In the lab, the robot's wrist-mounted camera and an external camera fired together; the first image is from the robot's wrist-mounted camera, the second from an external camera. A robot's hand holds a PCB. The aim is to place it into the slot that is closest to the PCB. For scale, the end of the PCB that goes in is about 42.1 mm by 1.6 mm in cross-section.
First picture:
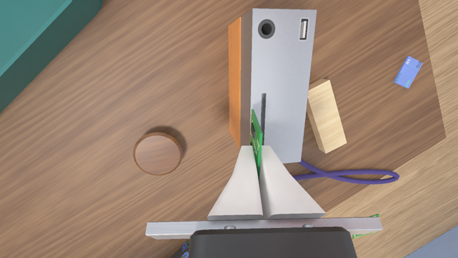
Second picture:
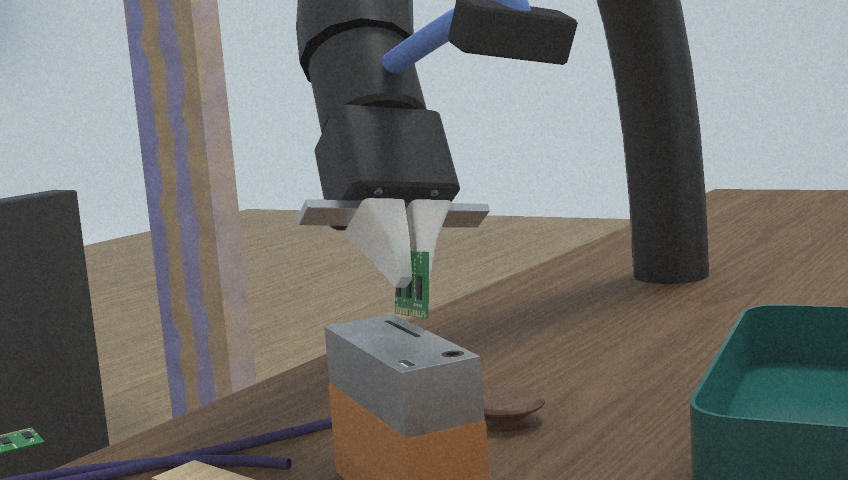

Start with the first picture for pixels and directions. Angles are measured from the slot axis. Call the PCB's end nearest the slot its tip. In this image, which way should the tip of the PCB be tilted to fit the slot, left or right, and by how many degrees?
Left, 8 degrees

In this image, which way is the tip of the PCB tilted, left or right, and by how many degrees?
Right, 8 degrees

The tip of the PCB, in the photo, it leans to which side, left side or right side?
right

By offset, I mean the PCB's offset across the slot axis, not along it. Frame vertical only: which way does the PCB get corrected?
Toward the top

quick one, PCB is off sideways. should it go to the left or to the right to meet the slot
to the right

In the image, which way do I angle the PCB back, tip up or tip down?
Tip down
